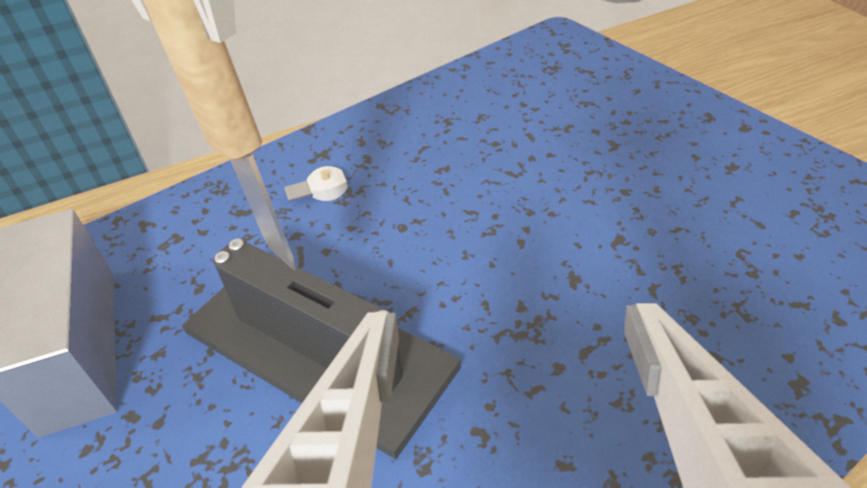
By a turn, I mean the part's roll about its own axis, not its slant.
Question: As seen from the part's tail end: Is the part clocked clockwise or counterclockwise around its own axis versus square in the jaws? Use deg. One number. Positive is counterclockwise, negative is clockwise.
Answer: -15
